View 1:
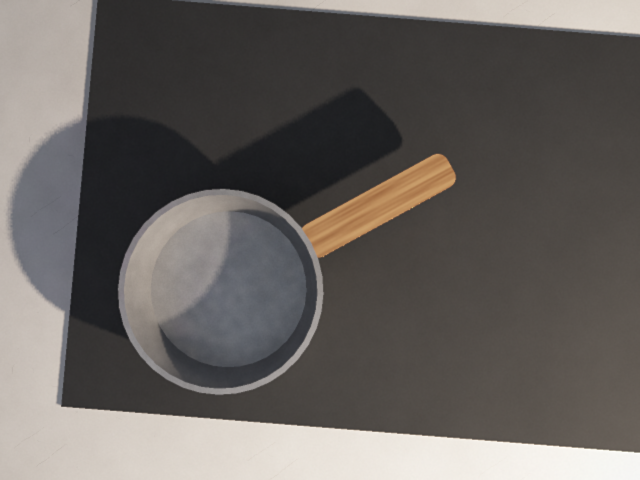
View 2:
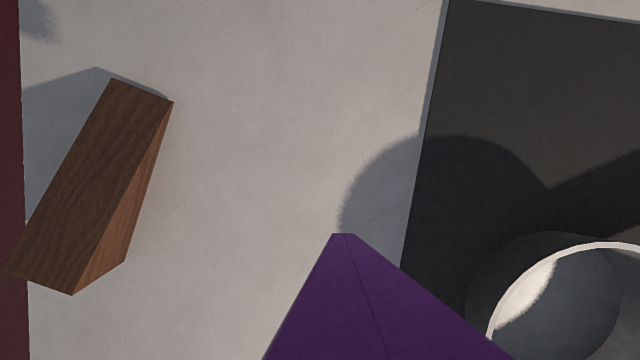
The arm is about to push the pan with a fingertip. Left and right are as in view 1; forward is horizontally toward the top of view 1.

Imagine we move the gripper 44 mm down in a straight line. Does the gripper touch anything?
No.
